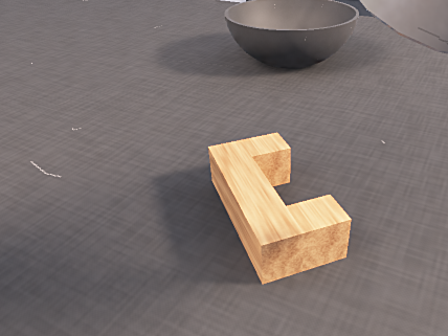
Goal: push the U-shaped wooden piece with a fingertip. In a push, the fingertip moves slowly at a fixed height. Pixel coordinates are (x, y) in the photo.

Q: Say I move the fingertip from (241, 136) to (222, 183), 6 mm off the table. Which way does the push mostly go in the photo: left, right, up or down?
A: down

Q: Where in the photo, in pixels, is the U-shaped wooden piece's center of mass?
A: (263, 198)

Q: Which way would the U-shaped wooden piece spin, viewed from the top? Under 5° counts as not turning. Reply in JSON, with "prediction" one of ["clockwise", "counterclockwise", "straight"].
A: {"prediction": "counterclockwise"}
